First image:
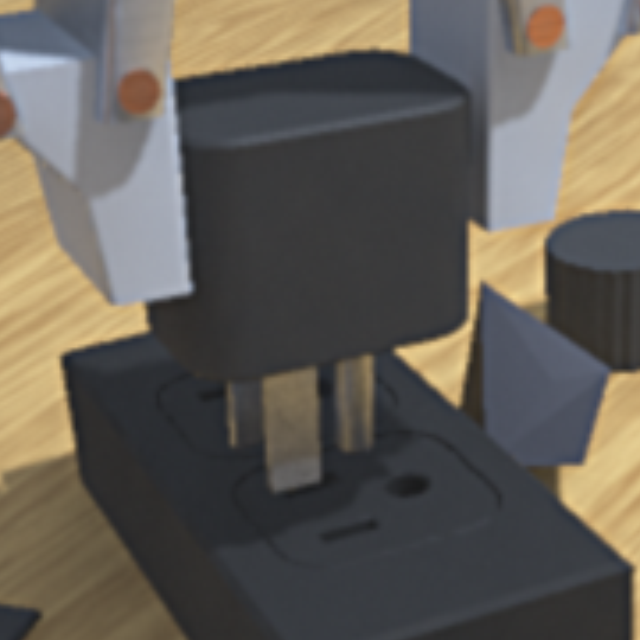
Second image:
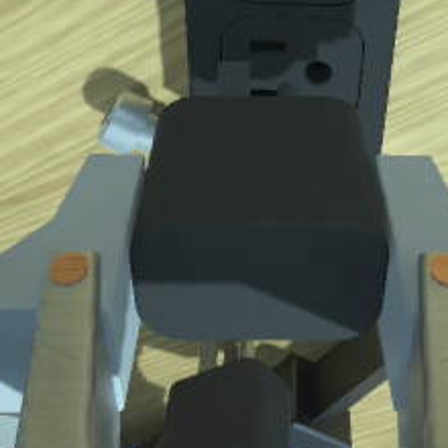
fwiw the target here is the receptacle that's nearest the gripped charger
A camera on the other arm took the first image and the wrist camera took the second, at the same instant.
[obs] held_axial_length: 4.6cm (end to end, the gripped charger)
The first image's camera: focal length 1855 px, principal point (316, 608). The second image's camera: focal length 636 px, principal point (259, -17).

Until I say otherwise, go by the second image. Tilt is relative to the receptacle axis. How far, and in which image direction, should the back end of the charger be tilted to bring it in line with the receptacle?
3° to the left

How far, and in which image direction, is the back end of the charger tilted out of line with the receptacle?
3° to the right

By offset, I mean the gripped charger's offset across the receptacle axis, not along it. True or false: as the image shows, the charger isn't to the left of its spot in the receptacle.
False
